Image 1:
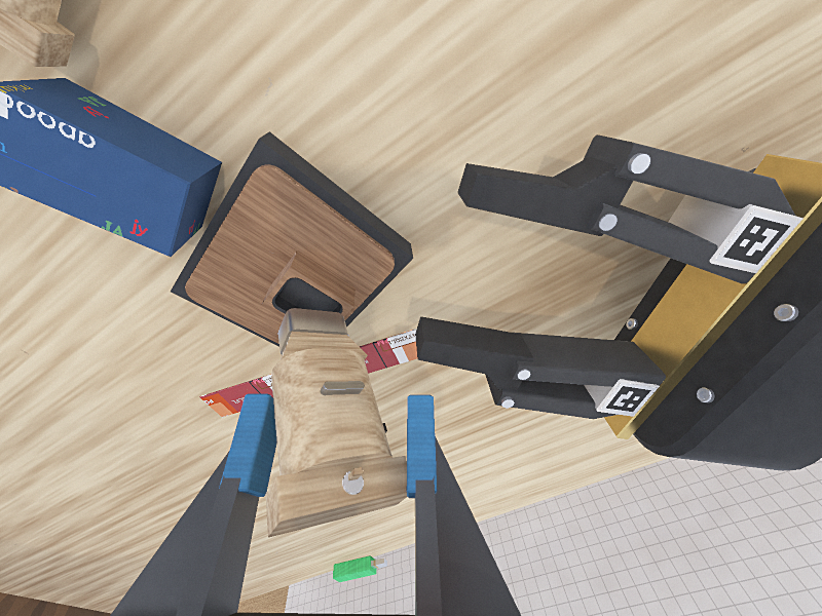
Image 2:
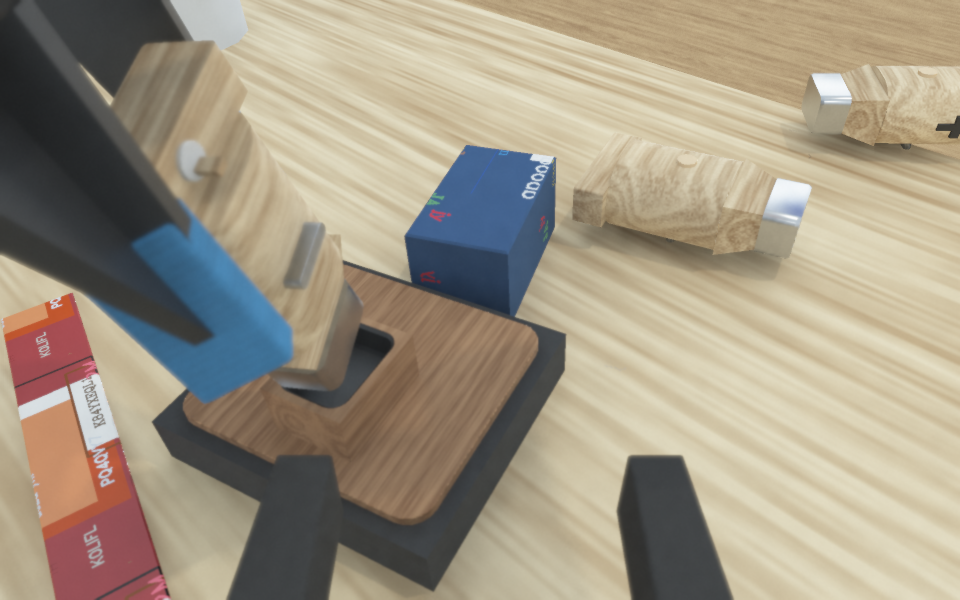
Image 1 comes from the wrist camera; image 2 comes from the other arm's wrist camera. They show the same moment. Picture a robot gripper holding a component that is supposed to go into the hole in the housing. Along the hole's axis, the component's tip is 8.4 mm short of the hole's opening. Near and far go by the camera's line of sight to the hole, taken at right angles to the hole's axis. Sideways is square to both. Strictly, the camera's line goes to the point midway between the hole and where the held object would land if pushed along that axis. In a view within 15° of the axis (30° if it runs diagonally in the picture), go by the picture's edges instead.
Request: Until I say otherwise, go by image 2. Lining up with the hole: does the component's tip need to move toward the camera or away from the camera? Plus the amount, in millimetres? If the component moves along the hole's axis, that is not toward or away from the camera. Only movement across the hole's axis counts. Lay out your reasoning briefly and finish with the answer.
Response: Image 2: tip at [322, 343], hole at [338, 360]
Image 1: tip at [311, 323], hole at [308, 306]
Let g be the gap along the axis, d the offset away from image 2's camera, and s the offset to the right in image 2
s ≈ -2.2 mm
In image 2 it looks 4.5 mm out along the axis: 0.7 g + 0.71 d + 0.01 s = 4.5
In image 1 it looks 2.8 mm across the axis (right is positive): -0.88 d - 0.48 s = 2.8
Solving: g = 8.5 mm, d = -2.0 mm
Answer: Away, 2.0 mm

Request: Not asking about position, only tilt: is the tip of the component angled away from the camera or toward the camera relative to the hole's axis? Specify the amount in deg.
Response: Away, 13°

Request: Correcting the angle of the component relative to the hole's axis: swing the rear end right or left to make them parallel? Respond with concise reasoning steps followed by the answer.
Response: Tip at [322, 343]
50 mm back along its center line: [188, 201]
If it were straight, that would be at [260, 130]
The difference has a component of 85.8 px left
At about 6.62 px/mm, that's 85.8 / 6.62 = 13.0 mm
Its rear end leans asin(13.0 / 50) = 15° that way, so its tip points right
Answer: Right

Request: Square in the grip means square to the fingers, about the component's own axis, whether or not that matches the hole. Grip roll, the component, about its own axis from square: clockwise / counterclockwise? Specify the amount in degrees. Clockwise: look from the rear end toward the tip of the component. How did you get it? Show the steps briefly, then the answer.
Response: Across its tip, its midline runs from [308, 388] to [335, 300]
Square in the fingers, that would run from [332, 384] to [313, 304]
So it's rolled about 29° clockwise
Answer: Clockwise, 29°

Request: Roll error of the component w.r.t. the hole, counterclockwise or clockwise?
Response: Counterclockwise
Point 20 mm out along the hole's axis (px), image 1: [298, 340]
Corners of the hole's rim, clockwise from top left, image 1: [292, 276], [344, 307], [321, 332], [271, 304]
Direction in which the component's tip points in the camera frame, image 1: [-0.31, -0.73, 0.60]
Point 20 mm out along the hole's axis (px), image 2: [320, 293]
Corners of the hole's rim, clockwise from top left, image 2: [339, 318], [396, 339], [337, 409], [277, 383]
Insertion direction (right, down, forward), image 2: [0.05, 0.73, 0.68]
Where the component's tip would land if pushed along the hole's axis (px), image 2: [330, 369]
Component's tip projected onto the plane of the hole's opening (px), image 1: [314, 309]

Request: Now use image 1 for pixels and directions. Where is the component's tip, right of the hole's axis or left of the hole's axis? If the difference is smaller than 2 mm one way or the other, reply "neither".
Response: Right
